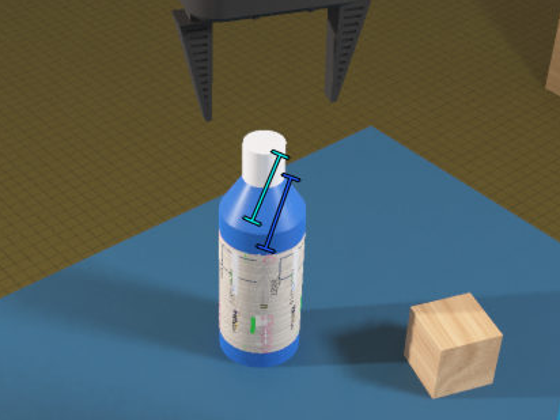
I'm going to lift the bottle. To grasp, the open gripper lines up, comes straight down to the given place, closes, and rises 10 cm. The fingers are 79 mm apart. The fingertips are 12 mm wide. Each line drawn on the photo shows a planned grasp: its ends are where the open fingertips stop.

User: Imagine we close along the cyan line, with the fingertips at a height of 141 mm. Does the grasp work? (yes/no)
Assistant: yes
